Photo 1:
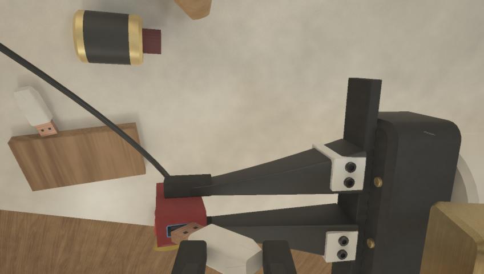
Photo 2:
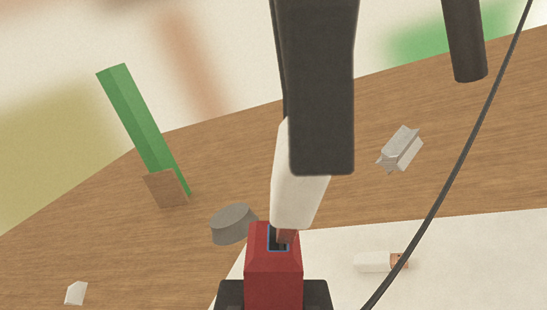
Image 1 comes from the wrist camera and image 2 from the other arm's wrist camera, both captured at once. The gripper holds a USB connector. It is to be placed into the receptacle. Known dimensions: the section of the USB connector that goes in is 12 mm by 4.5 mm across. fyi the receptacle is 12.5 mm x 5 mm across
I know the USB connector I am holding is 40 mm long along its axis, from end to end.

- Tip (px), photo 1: [182, 231]
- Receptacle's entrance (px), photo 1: [182, 229]
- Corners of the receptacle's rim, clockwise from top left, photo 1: [167, 226], [195, 223], [196, 233], [167, 236]
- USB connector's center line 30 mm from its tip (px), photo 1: [234, 254]
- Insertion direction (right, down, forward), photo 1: [-0.26, -0.23, 0.94]
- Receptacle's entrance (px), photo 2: [277, 237]
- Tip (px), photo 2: [284, 222]
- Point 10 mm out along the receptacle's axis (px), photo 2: [278, 204]
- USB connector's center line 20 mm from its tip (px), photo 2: [294, 186]
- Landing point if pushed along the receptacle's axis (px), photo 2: [284, 236]
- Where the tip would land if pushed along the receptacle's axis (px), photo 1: [181, 226]
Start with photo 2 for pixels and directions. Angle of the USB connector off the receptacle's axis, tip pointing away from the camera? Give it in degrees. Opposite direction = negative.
35
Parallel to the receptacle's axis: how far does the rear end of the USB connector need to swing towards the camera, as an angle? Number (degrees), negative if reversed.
-35
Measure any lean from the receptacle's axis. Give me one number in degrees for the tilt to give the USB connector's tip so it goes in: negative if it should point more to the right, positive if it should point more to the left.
-5°
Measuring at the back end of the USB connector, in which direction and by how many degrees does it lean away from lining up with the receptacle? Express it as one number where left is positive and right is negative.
-5°
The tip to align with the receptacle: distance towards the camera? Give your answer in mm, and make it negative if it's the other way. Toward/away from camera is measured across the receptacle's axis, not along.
0.1
